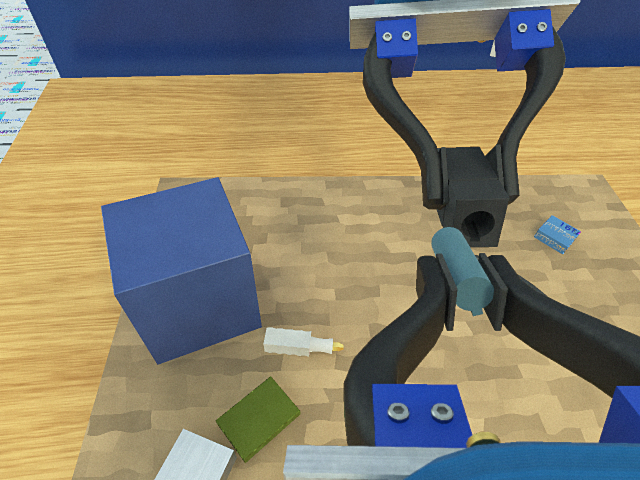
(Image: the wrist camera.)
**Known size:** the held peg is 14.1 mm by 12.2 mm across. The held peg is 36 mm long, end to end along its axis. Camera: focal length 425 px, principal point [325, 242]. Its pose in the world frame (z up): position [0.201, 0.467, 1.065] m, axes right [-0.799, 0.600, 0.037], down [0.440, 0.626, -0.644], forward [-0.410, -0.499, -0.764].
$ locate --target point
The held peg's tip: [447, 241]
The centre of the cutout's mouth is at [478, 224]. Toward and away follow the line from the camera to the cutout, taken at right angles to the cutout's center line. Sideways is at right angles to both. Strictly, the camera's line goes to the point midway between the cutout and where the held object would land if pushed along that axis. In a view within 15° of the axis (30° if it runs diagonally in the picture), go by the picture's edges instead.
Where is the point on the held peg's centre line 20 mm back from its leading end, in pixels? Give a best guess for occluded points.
[460, 267]
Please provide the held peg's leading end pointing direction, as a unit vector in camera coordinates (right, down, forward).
[0.04, -0.44, 0.90]
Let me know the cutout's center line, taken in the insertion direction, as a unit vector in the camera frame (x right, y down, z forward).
[0.03, -0.61, 0.79]
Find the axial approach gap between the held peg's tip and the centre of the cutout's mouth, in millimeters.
10
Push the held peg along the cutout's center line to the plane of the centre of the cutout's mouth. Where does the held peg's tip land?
[442, 226]
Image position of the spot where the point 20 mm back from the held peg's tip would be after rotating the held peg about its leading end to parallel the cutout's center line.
[458, 277]
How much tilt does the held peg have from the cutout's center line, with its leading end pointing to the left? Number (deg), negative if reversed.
5
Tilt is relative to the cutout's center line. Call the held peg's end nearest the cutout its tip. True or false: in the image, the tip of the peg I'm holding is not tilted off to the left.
False
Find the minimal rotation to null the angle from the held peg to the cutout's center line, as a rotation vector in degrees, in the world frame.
[-9, 7, 1]
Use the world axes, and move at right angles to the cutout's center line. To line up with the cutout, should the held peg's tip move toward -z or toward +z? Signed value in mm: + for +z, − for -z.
2
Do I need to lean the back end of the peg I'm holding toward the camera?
No.
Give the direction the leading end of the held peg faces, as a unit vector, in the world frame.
[-0.59, -0.70, -0.40]
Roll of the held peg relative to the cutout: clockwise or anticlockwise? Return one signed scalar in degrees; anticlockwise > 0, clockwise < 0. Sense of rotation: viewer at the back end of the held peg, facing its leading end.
16
